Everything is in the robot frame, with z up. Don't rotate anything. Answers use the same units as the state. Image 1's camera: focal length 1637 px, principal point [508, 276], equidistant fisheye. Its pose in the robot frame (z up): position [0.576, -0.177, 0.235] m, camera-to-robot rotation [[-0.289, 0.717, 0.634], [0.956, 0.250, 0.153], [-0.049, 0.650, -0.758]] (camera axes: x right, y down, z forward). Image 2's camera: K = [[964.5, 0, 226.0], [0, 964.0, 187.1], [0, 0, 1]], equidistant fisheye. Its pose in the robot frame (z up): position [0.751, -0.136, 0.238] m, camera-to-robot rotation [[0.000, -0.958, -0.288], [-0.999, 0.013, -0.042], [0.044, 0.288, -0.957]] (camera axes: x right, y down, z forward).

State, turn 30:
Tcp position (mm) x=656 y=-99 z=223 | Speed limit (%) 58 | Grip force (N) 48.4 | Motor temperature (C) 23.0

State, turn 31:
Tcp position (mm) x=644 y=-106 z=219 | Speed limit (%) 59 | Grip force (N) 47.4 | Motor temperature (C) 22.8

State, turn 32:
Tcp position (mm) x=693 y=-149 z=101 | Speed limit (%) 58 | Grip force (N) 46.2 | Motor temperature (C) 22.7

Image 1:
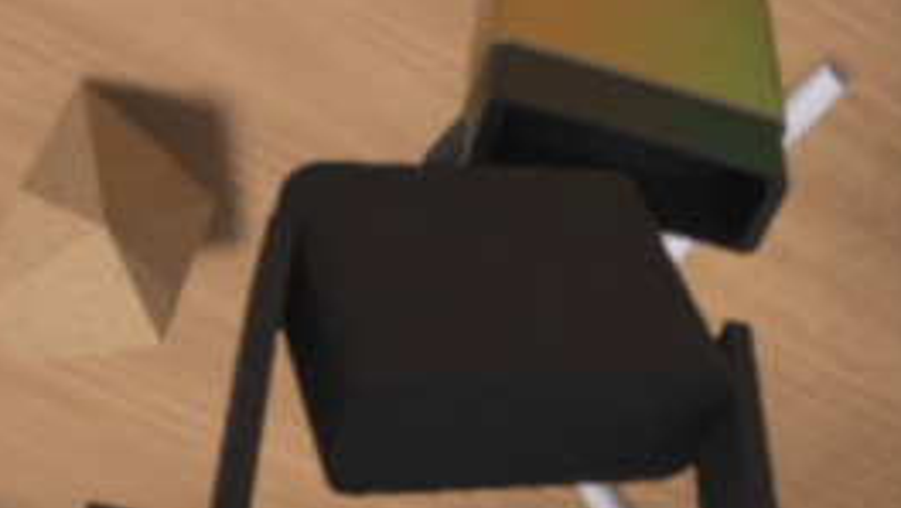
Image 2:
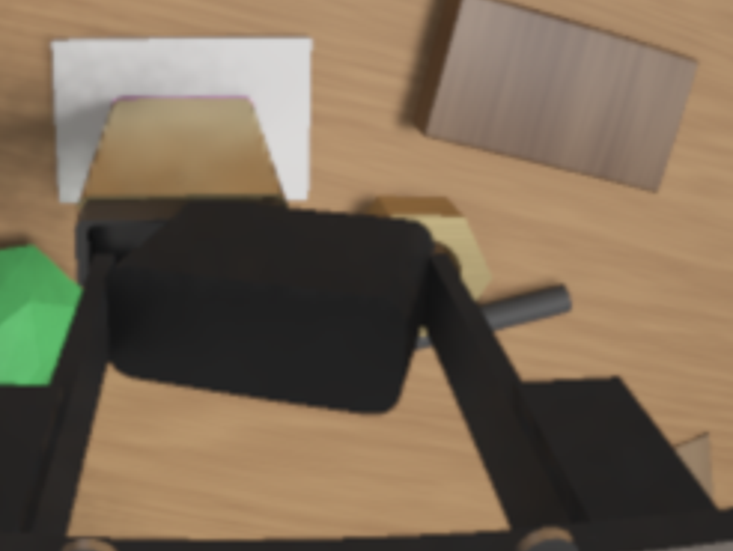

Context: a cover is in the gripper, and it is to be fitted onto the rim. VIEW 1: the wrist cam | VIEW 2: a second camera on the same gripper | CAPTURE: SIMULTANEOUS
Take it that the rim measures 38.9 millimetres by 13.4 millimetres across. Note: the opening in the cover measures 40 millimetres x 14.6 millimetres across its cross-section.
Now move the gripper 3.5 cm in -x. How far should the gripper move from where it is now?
x=-35 y=0 z=0

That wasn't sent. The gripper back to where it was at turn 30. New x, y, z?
x=656 y=-99 z=223

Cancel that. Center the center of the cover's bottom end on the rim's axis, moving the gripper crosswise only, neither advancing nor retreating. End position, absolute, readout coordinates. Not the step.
x=689 y=-129 z=101

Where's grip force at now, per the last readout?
46.2 N
